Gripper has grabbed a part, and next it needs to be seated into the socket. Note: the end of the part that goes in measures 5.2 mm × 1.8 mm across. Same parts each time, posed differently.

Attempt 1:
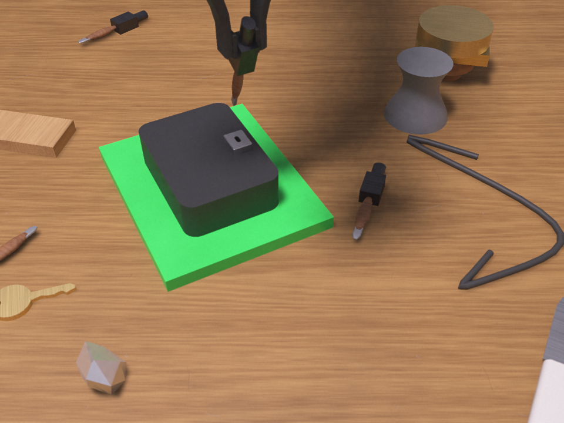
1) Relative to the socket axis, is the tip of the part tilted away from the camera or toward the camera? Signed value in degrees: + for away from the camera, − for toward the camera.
19
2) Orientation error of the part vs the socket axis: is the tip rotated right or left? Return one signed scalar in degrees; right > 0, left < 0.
-9

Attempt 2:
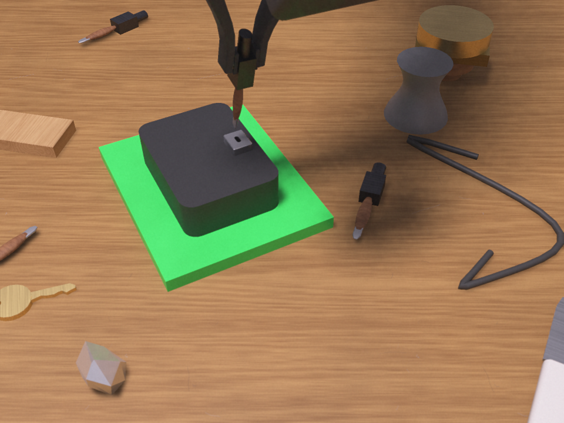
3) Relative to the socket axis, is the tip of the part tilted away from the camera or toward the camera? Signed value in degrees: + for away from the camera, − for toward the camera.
7
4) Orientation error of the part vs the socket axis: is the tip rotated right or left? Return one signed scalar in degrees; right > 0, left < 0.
-8

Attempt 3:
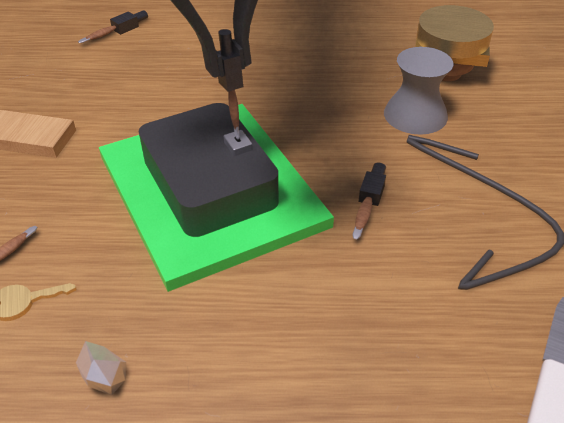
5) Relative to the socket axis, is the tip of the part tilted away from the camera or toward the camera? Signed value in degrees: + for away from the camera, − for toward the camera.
-7
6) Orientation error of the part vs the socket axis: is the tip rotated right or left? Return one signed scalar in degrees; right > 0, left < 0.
3

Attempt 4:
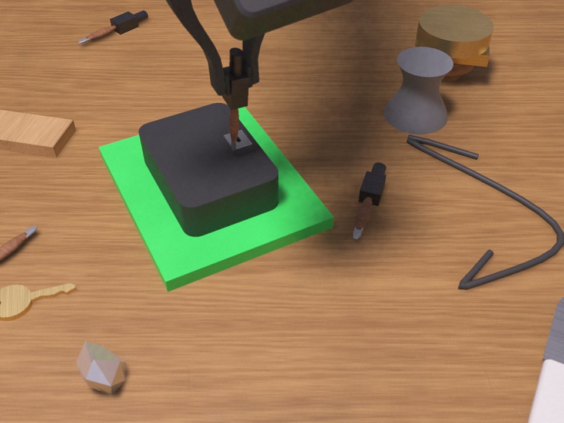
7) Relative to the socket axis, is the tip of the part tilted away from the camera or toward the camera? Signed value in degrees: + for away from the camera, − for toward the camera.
2
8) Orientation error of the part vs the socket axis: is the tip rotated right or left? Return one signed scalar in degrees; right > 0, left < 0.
-5

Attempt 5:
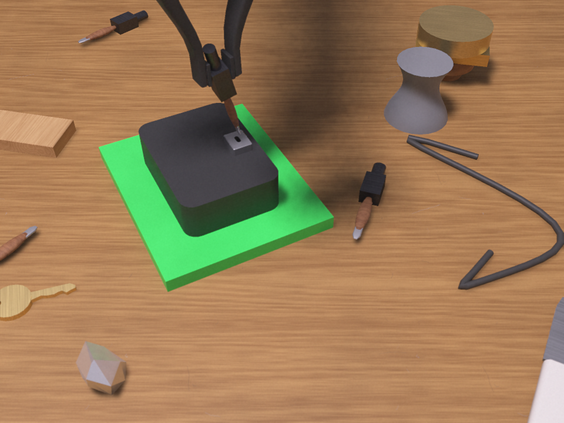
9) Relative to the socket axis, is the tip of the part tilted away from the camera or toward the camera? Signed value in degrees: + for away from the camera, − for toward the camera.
8
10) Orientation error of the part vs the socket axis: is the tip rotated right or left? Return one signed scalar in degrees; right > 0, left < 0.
11

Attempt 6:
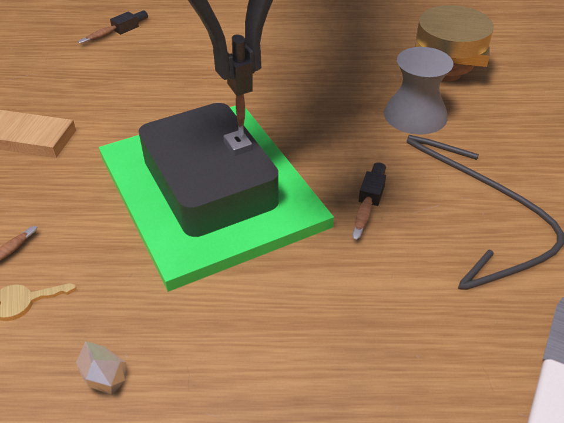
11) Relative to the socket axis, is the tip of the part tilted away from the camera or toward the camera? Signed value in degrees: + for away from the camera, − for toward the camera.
4
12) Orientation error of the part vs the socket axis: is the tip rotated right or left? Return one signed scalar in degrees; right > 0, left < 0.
-1

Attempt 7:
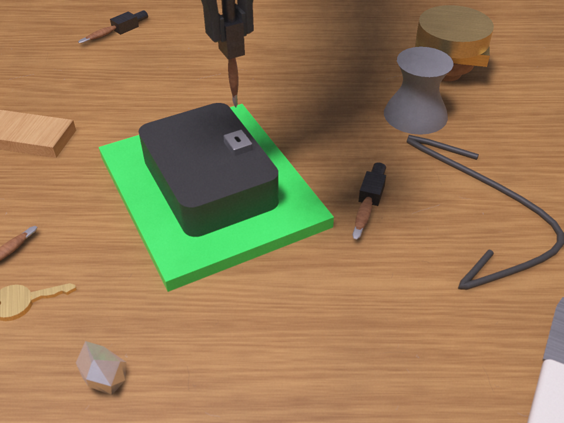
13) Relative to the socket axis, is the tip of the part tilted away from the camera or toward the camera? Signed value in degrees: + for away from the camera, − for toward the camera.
0
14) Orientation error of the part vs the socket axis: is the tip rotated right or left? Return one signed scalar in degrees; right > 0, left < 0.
0
